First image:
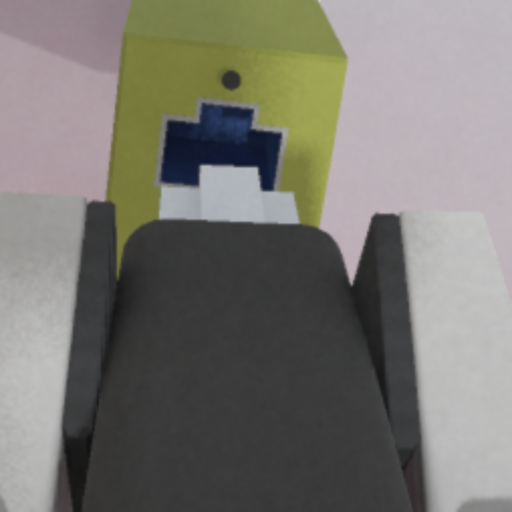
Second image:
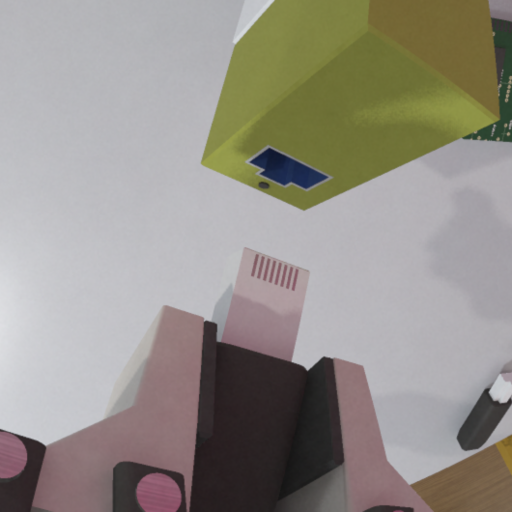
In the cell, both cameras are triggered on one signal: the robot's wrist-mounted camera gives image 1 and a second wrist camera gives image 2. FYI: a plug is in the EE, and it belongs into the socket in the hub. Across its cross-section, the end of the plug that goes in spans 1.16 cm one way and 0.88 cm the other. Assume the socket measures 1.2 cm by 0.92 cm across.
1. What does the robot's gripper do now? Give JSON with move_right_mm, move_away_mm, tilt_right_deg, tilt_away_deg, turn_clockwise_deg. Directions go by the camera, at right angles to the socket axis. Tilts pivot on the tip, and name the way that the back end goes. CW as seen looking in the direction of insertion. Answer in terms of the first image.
{"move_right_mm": -0.1, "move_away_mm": 0.1, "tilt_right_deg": 0, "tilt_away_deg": 0, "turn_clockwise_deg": 4}
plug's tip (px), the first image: [225, 222]
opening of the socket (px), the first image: [220, 157]
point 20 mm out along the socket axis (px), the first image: [225, 237]
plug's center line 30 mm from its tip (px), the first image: [234, 409]
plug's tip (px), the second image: [268, 263]
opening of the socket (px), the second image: [288, 169]
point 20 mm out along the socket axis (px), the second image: [265, 281]
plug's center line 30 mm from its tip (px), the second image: [222, 453]
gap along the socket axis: 1.70 cm
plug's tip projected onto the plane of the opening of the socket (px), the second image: [288, 169]
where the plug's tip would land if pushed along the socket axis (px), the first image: [221, 156]
